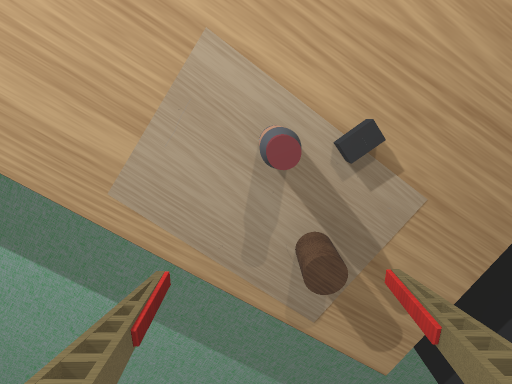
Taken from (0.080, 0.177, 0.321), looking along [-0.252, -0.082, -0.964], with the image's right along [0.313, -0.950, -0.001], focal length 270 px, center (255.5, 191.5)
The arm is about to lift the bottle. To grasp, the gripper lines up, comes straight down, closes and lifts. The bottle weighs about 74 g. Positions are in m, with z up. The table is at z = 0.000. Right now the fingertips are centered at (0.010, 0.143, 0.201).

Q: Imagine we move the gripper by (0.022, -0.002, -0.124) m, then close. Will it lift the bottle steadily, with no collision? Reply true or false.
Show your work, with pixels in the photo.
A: Open fingertips: (219, 182) and (335, 181)
Their height above the table: 0.078 m
Way in: clear.
Between the pads: nothing. They close 0.009 m to the side of it.
Answer: false

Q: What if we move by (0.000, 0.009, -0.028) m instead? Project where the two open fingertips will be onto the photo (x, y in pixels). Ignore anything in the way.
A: (170, 246) and (350, 245)

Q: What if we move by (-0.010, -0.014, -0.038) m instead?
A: (205, 263) and (370, 262)

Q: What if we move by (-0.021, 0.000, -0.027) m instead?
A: (175, 282) and (350, 280)

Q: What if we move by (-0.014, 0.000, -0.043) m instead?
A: (185, 258) and (346, 257)

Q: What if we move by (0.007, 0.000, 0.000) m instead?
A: (173, 266) and (391, 264)

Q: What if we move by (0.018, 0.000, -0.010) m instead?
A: (184, 238) and (390, 236)

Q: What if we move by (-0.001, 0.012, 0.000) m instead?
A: (146, 272) and (361, 270)
